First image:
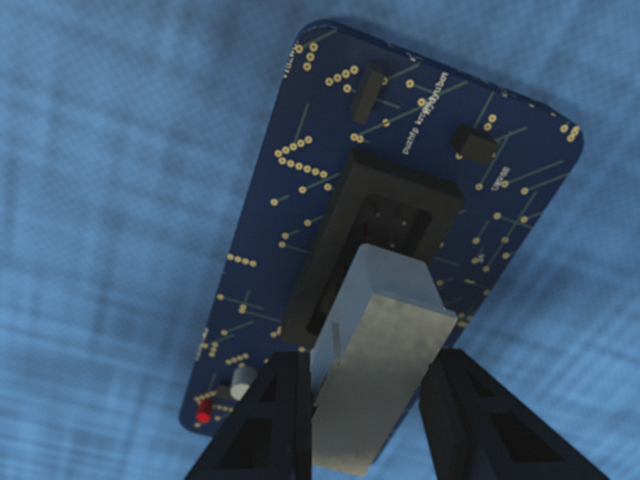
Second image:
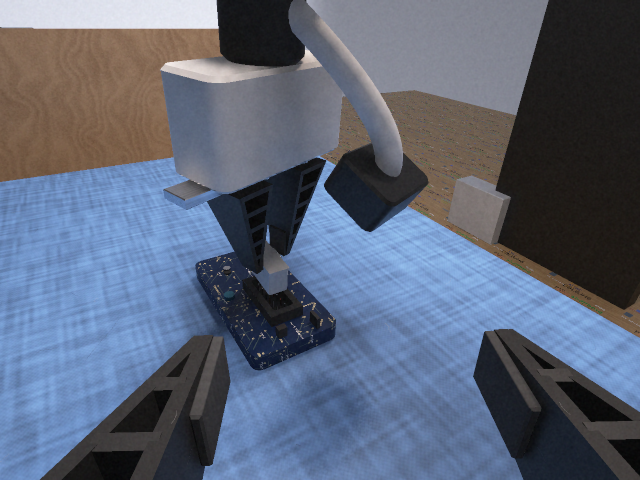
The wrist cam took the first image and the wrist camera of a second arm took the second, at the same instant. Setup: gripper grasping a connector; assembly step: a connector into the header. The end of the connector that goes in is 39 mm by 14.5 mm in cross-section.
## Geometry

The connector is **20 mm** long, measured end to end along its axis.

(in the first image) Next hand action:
Tilt the connector's rear end 4° to the far side, pivoting on its leading end. Shift the connector 2.7 mm right and 6.0 mm to the near side. Then guide it straight in.
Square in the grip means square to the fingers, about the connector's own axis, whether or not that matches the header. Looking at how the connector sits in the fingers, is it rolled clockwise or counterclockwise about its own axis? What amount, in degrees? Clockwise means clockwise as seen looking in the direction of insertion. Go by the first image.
21° clockwise
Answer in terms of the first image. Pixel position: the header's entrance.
[364, 277]
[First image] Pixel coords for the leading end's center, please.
[358, 327]
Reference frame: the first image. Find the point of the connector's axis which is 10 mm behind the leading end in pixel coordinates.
[362, 359]
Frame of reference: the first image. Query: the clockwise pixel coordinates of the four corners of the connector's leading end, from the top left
[361, 241], [428, 262], [355, 399], [296, 384]
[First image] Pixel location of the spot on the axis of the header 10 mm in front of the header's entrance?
[368, 305]
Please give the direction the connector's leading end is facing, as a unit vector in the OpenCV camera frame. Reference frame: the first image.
[-0.02, -0.45, 0.89]
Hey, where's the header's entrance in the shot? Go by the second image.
[271, 291]
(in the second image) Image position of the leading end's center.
[266, 276]
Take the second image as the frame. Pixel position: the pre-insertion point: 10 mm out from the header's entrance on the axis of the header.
[270, 280]
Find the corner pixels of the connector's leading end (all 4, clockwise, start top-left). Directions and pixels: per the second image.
[246, 264], [263, 259], [287, 289], [269, 295]
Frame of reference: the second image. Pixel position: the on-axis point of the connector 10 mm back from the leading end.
[266, 265]
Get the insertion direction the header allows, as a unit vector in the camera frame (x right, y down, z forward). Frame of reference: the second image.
[-0.03, 0.86, 0.51]
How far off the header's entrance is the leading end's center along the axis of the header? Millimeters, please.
9.6 mm
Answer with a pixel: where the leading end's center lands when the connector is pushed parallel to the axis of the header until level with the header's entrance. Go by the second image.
[266, 287]
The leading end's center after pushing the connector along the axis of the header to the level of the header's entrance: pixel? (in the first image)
[355, 299]
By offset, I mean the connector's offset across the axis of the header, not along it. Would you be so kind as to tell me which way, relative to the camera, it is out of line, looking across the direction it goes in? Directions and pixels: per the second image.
Away from the camera
